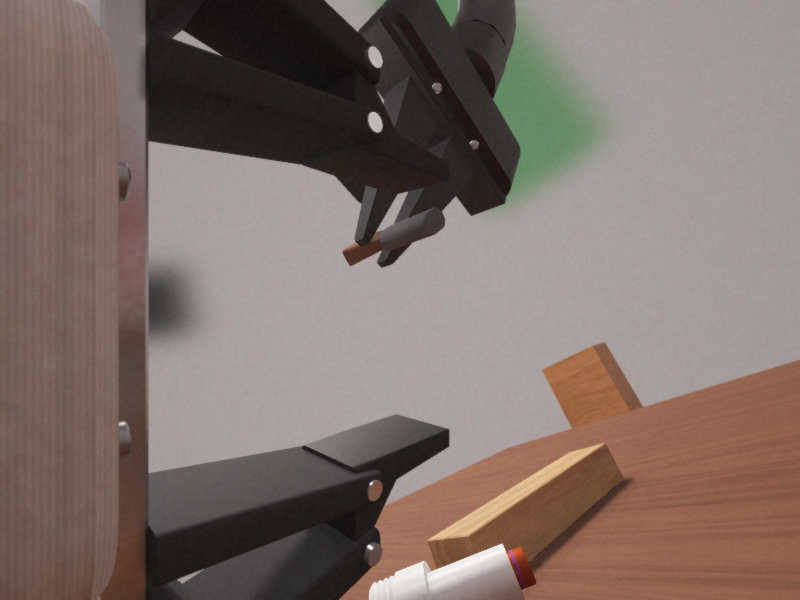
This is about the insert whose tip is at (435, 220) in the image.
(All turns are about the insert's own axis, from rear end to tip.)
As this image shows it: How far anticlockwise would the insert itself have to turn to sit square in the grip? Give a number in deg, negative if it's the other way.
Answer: 22
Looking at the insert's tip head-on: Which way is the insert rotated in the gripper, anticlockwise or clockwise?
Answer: Clockwise
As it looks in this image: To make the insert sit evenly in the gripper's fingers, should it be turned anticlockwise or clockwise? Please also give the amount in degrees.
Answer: Anticlockwise, 22°
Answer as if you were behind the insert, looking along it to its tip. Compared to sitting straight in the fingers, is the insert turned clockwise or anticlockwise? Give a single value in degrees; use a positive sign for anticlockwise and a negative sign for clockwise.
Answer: 22
